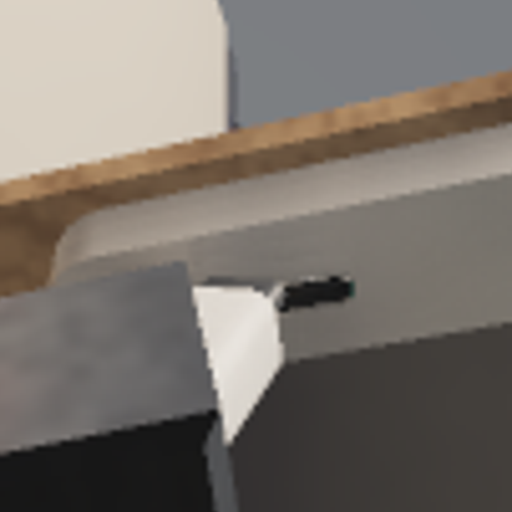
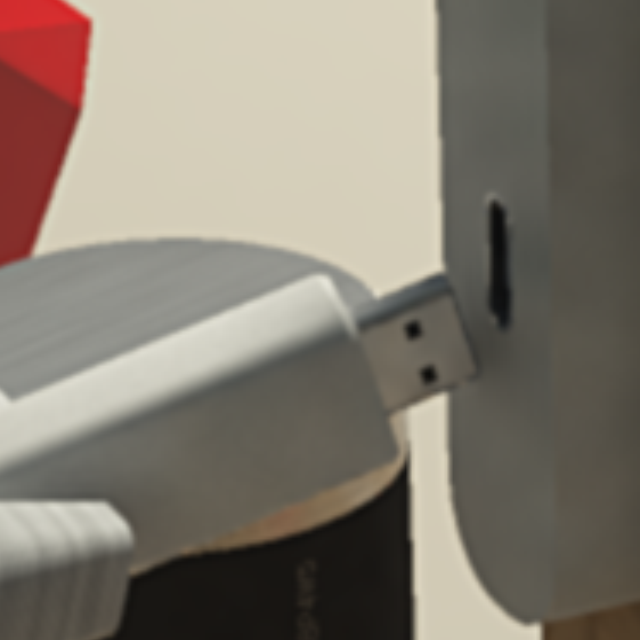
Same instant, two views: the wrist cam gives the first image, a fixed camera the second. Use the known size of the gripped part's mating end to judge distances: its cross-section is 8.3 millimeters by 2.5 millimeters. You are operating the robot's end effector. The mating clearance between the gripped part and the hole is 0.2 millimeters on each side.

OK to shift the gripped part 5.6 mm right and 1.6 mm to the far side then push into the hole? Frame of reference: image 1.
No. Tilt the gripped part's rear end 19 deg right and 6 deg to the far side, pivoting on its tip. Roll it 5 deg counterclockwise, as seen from its rear end. Then make that move, and push it straight in.
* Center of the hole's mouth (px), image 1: (305, 294)
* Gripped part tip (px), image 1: (244, 288)
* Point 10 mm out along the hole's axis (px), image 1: (305, 363)
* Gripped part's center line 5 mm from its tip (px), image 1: (224, 315)
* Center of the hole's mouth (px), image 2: (499, 262)
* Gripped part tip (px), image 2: (462, 323)
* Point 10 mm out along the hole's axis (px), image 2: (358, 292)
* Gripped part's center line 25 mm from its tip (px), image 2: (108, 473)
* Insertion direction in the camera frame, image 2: [0.90, -0.20, 0.39]
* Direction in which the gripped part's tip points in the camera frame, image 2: [0.92, -0.39, 0.10]
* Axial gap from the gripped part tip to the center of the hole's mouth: 1.4 mm
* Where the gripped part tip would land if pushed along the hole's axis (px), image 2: (481, 319)
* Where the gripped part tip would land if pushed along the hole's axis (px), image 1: (245, 280)
